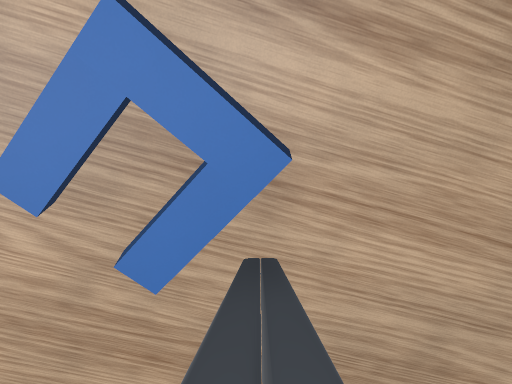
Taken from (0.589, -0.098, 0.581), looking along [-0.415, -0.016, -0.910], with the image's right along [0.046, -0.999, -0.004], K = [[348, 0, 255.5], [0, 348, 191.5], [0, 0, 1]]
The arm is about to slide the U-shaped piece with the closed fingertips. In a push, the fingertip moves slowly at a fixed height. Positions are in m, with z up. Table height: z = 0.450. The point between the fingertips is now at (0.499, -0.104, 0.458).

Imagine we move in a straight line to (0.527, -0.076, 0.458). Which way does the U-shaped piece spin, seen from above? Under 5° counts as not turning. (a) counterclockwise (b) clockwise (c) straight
c

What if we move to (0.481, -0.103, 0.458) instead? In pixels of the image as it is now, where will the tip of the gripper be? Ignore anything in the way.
(257, 295)
